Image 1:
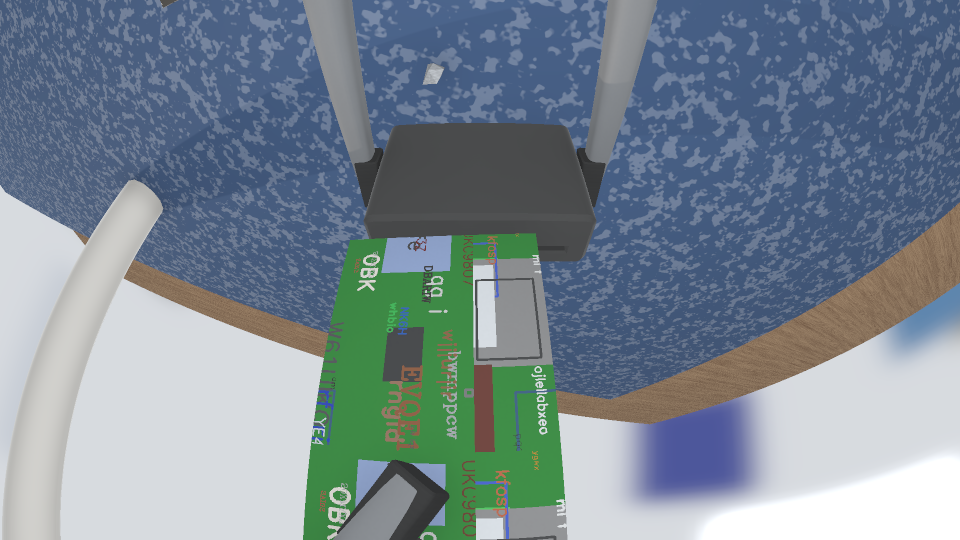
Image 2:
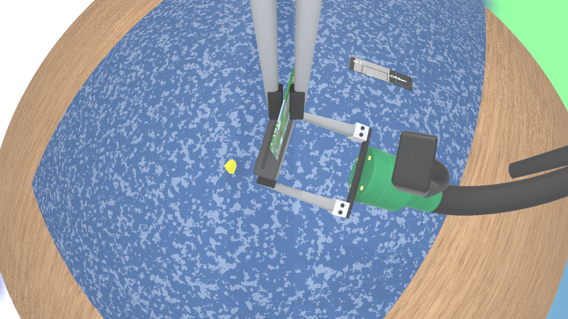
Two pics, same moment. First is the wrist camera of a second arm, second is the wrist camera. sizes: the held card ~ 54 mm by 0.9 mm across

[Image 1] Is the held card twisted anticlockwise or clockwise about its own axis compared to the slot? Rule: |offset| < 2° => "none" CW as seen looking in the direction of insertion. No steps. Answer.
none

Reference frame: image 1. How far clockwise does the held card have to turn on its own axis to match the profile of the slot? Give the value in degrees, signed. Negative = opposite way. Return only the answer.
1

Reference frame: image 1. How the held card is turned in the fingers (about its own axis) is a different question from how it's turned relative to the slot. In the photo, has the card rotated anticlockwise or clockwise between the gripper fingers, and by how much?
It has rotated 15° clockwise between the fingers.

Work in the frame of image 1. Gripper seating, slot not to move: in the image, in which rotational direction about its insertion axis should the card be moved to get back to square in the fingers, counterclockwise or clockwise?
Counterclockwise

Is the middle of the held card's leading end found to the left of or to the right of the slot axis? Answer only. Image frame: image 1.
left

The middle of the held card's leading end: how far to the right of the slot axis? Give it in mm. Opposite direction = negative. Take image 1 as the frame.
-11

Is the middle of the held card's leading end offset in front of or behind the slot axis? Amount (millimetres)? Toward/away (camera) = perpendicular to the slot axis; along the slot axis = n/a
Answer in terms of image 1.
10 mm in front

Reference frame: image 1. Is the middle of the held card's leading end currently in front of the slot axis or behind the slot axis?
in front
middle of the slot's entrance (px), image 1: (478, 249)
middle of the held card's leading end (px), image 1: (440, 236)
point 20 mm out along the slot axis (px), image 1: (478, 305)
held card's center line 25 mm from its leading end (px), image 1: (435, 313)
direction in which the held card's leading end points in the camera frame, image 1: [-0.02, -0.81, 0.59]
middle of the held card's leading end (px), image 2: (284, 131)
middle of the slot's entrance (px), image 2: (270, 140)
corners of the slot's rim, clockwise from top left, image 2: (278, 112), (280, 113), (263, 168), (261, 168)
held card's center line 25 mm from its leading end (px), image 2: (284, 125)
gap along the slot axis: 4 mm
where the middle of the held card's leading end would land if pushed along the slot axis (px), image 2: (284, 132)
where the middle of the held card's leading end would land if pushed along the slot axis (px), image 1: (441, 226)

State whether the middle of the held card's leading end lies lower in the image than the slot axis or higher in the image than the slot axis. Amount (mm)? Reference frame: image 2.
7 mm higher

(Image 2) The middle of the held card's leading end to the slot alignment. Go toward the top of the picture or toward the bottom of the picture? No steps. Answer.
down
